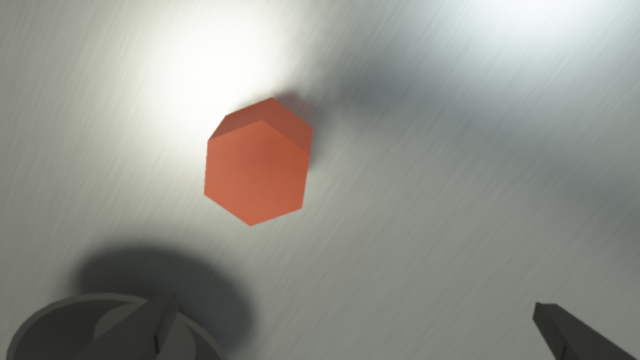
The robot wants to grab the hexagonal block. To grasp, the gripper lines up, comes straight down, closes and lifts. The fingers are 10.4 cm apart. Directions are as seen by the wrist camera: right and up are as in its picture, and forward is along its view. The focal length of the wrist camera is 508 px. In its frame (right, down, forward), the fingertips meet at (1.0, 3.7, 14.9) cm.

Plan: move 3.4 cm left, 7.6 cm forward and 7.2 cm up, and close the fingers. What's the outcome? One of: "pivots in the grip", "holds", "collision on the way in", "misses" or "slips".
slips

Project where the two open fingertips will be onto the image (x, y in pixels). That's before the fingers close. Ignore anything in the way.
(149, 97) and (384, 102)

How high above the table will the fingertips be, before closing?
1.1 cm
